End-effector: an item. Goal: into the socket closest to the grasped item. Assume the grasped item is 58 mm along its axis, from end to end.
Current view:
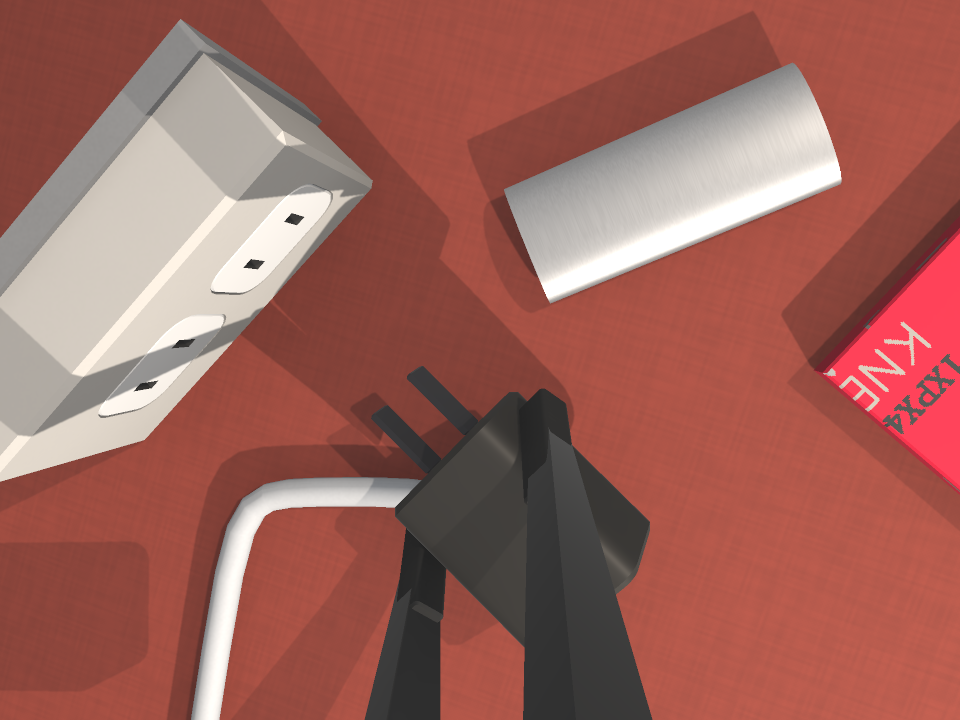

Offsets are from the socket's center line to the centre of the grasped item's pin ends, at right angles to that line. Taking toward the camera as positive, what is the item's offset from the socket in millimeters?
-5.5 mm
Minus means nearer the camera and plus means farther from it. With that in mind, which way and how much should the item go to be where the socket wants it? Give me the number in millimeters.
-5.5 mm
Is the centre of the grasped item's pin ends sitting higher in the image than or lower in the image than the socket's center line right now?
Lower
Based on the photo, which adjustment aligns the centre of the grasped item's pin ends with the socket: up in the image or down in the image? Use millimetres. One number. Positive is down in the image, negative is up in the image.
-4.1
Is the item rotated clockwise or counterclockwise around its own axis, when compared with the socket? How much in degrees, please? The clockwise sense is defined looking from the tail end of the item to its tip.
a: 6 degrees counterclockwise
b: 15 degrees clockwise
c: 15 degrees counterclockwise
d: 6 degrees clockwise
c
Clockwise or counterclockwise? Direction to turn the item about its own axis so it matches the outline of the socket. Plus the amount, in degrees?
Clockwise, 15 degrees
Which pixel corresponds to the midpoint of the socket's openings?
(274, 241)
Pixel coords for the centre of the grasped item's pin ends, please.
(395, 391)
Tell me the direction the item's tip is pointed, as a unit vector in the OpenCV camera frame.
[-0.71, -0.70, 0.06]
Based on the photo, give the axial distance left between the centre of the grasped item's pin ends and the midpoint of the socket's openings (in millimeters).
39.1 mm
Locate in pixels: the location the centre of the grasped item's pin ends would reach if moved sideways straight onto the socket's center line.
(407, 374)
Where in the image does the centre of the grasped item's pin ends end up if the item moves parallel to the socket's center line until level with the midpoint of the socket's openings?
(266, 261)
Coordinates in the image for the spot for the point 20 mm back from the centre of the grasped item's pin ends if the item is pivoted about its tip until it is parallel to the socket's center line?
(463, 458)
